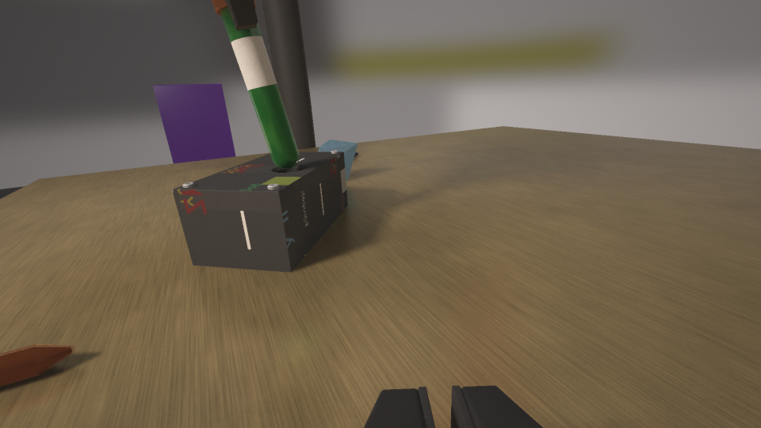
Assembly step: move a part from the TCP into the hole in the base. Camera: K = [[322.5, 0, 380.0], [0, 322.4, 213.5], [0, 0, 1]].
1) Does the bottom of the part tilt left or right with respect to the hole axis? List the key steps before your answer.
Bottom at (290, 168)
50 mm back along its center line: (261, 83)
If it were straight, that would be at (277, 80)
The difference has a component of 16.9 px left
At about 1.88 px/mm, that's 16.9 / 1.88 = 9.0 mm
Its back end leans asin(9.0 / 50) = 10° that way, so its bottom points right
Answer: right
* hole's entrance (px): (289, 168)
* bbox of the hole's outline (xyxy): [274, 165, 304, 171]
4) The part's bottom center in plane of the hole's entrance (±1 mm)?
yes
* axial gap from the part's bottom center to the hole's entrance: 0.4 mm
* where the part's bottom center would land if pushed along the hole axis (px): (290, 169)
